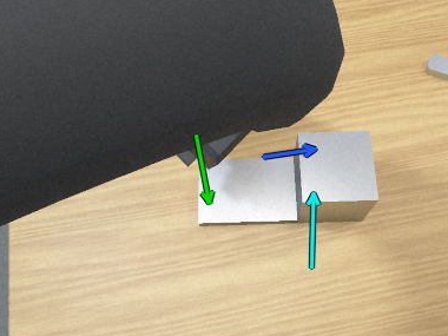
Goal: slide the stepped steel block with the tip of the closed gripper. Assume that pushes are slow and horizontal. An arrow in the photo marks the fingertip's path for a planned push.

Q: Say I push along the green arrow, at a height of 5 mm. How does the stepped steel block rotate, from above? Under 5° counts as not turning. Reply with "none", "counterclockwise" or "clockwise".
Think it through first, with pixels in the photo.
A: The push goes from (196, 135) to (209, 202).
In the photo, it goes mostly down.
The center of mass is at (313, 181). Projected to the push's height, it's at (311, 189).
The push's line passes left of the center of mass.
Pushing down, left of the center of mass, turns it counterclockwise.
Answer: counterclockwise
